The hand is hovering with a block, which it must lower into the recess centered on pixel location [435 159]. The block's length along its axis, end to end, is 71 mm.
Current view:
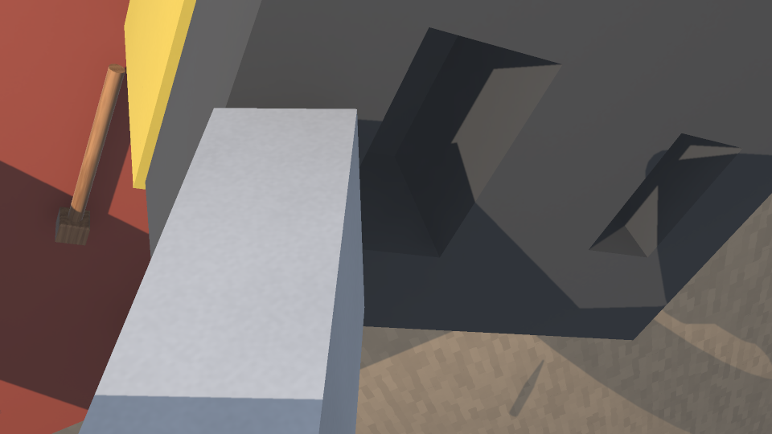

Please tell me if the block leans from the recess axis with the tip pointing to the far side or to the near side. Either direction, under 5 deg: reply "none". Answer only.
Far side
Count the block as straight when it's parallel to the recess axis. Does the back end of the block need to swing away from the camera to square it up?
Yes
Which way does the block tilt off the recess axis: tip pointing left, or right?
Right
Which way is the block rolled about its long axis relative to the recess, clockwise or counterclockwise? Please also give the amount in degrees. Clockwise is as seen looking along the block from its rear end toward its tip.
Counterclockwise, 24.1 deg
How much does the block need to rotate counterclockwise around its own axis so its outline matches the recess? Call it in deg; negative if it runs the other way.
-24.1
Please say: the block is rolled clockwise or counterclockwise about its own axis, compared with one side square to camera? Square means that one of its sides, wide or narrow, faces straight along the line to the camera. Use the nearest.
Counterclockwise
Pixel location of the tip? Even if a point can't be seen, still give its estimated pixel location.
(297, 215)
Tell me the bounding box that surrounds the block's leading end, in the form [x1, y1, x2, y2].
[221, 109, 360, 301]
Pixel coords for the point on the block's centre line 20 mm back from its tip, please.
(278, 312)
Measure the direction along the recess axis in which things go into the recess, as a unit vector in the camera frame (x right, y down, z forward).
[-0.27, -0.68, 0.68]
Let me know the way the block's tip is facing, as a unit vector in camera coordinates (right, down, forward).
[0.03, -0.63, 0.78]
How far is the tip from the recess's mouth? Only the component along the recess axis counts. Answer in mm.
4.8 mm
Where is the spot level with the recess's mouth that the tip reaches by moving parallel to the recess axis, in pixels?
(291, 194)
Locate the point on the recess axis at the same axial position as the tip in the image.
(444, 179)
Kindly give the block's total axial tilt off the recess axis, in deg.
18.5 deg
